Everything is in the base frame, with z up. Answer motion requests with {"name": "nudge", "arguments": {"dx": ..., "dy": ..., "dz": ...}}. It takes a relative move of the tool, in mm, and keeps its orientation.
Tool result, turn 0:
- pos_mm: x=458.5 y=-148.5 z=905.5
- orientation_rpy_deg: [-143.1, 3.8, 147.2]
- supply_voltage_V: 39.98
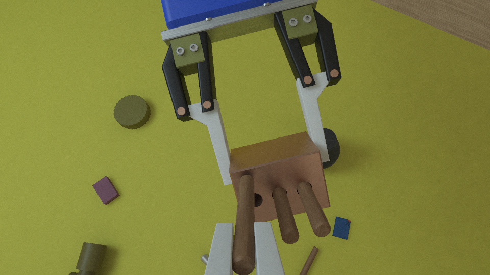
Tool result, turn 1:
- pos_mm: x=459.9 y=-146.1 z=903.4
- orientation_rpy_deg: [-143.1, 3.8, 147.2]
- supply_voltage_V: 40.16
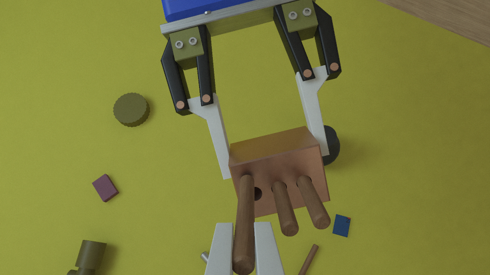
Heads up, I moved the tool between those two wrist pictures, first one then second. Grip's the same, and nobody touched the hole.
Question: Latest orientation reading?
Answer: [-143.1, 3.8, 147.2]
